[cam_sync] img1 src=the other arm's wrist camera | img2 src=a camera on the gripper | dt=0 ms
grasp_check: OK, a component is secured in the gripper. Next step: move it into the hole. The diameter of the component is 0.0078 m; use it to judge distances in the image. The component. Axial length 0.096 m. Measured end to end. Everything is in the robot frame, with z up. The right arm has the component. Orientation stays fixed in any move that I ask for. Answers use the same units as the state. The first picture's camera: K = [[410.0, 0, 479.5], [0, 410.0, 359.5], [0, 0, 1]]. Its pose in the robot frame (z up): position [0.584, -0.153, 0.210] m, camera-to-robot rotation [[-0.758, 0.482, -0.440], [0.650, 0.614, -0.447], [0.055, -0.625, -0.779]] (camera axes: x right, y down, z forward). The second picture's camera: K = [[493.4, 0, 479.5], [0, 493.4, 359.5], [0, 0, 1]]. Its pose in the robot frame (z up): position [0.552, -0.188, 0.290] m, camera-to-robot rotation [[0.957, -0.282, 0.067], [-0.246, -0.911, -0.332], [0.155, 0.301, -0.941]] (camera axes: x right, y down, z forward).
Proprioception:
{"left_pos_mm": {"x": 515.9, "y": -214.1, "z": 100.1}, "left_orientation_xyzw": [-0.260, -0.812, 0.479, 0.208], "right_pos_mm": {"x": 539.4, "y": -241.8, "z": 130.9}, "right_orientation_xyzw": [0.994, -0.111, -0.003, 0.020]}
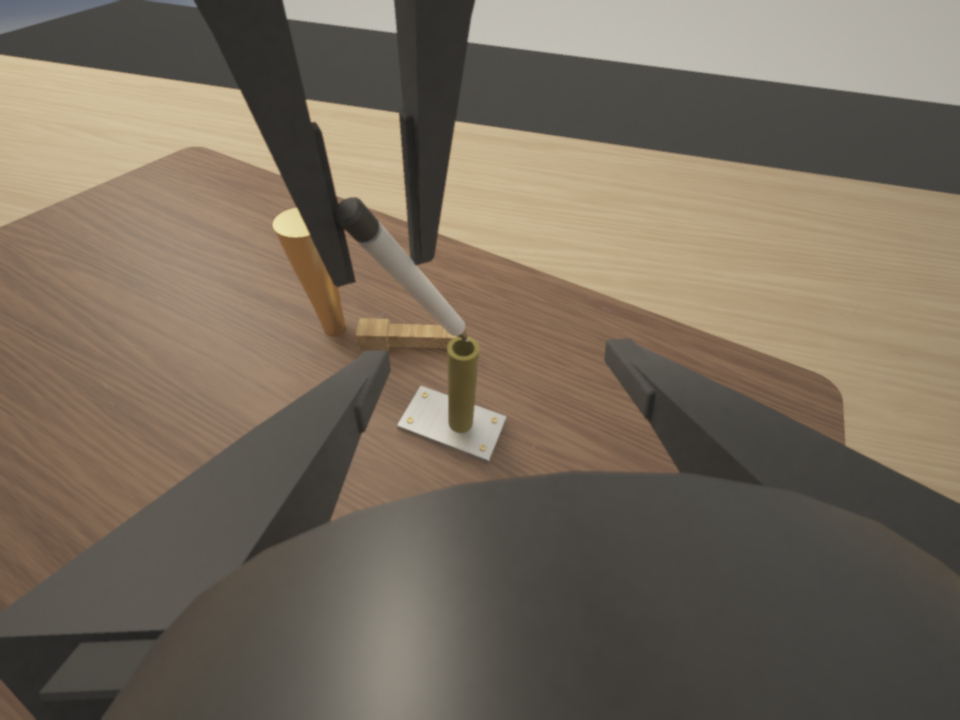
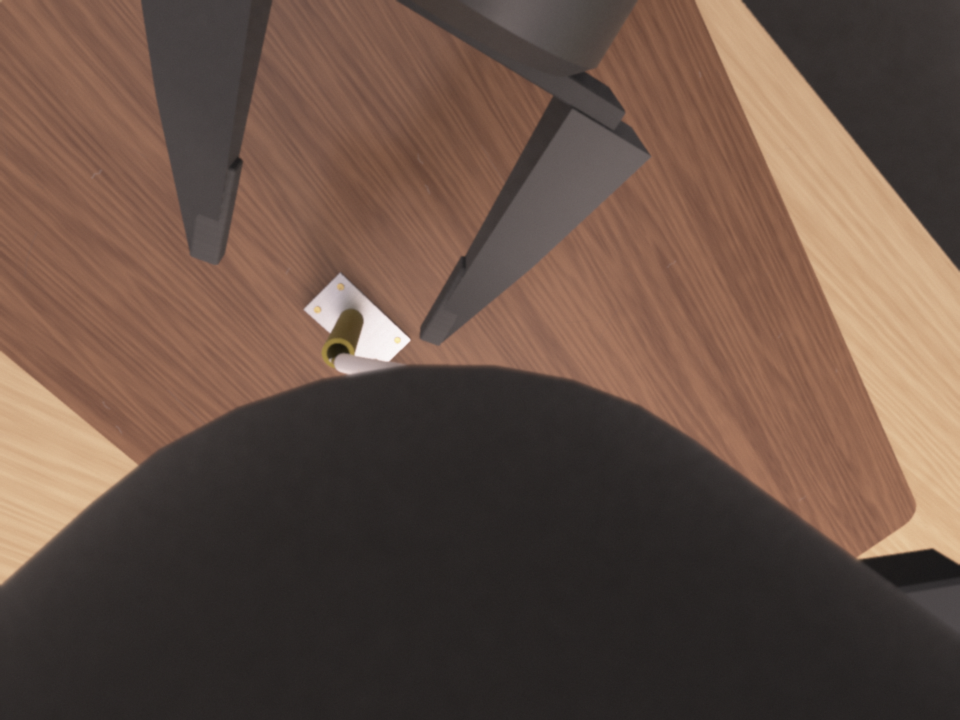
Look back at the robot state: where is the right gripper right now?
{"x": 539.4, "y": -241.8, "z": 130.9}
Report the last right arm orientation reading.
[0.994, -0.111, -0.003, 0.020]
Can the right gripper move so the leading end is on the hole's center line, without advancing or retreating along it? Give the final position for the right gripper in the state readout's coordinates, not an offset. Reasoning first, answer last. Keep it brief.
Now at {"x": 539.4, "y": -241.8, "z": 130.9}
Move by {"x": 4.2, "y": 1.7, "z": 0.0}
x: 539.4 + 4.2 = 543.6
y: -241.8 + 1.7 = -240.1
z: 130.9 + 0.0 = 130.9
=> {"x": 543.6, "y": -240.1, "z": 130.9}
